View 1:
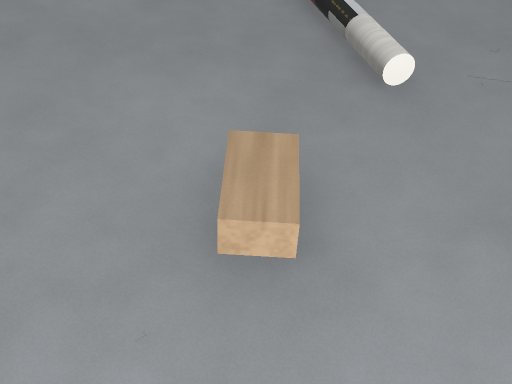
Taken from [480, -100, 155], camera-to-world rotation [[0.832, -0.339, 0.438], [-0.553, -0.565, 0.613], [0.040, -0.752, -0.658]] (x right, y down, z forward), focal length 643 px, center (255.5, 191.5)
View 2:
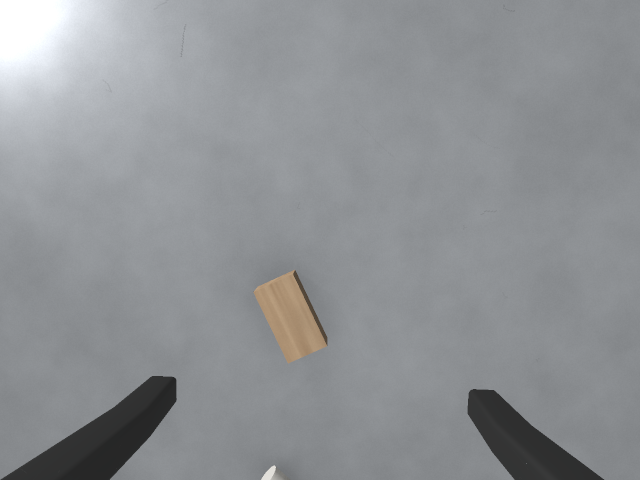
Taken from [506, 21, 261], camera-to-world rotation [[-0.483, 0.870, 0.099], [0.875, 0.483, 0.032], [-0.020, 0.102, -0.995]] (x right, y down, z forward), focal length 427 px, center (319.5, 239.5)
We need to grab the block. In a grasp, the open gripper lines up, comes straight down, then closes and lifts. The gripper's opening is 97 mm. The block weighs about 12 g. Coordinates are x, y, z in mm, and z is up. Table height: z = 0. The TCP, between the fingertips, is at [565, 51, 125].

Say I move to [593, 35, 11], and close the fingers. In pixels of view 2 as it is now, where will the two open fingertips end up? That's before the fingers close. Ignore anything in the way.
[197, 330] and [358, 337]

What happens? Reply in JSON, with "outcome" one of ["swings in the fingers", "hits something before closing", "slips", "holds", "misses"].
{"outcome": "holds"}

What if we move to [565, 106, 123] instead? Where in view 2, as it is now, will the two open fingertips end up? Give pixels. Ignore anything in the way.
[320, 462] and [604, 474]

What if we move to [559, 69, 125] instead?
[231, 398] and [523, 410]

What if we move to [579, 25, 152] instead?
[33, 431] and [390, 447]

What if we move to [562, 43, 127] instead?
[154, 374] and [450, 386]
